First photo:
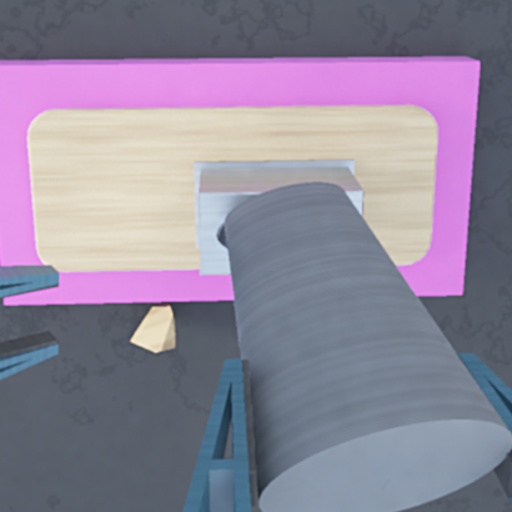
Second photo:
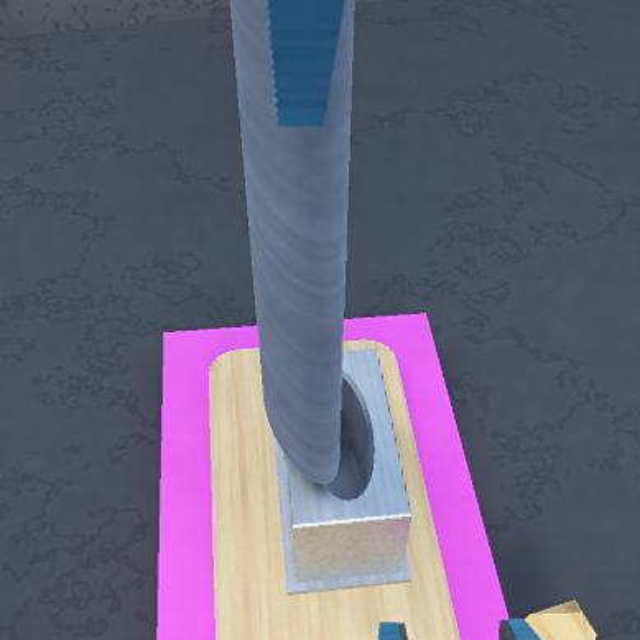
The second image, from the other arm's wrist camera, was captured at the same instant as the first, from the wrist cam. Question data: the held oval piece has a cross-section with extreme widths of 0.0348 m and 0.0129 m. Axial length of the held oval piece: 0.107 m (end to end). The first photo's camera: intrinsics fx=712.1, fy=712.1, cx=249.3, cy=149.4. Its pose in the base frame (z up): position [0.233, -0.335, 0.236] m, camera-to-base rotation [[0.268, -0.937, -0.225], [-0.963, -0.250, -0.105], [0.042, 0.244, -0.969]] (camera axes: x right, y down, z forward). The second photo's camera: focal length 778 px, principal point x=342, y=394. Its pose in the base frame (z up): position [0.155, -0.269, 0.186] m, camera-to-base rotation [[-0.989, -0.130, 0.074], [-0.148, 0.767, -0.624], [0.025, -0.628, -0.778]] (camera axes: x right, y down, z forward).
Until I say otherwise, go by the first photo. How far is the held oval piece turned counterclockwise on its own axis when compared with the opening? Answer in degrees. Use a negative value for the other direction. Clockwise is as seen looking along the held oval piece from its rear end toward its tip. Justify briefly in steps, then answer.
Across its tip, its midline runs from x=226, y=224 to x=343, y=193
Matched to the opening, that would run from x=224, y=210 to x=344, y=206
So it's rolled about 14° counterclockwise
Answer: 14
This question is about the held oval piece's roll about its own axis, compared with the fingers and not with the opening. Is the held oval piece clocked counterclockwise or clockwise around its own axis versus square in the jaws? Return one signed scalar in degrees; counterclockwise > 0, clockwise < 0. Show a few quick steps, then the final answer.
Across its tip, its midline runs from x=226, y=224 to x=343, y=193
Square in the fingers, that would run from x=224, y=210 to x=344, y=206
So it's rolled about 14° counterclockwise
Answer: 14
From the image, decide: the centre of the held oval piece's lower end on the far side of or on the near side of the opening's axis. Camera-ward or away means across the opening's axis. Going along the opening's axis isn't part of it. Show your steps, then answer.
The first photo: tip at x=284, y=208, opening at x=281, y=233
The second photo: tip at x=299, y=421, opening at x=338, y=429
Let g be the gap along the axis, d the offset away from the first photo's camera, and s the offset to the right in the first photo
s ≈ 2.8 mm
In the first photo it looks -6.5 mm out along the axis: 0.37 g + 0.93 d - 0.02 s = -6.5
In the second photo it looks 1.3 mm out along the axis: 0.59 g + 0.31 d + 0.74 s = 1.3
Solving: g = 2.9 mm, d = -8.1 mm
Answer: Near side
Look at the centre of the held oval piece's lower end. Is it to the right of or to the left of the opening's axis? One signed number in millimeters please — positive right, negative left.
2.8
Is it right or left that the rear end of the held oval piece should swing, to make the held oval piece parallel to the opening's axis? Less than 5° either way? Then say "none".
none
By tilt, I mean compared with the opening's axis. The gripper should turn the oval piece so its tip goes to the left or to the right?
So the tip goes to the right.
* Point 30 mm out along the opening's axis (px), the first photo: x=291, y=277
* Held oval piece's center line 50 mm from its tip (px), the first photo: x=314, y=286
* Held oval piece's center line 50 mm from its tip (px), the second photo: x=294, y=236
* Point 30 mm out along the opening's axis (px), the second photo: x=342, y=336
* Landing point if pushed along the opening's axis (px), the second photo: x=299, y=429
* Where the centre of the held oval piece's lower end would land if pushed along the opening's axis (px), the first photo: x=284, y=205
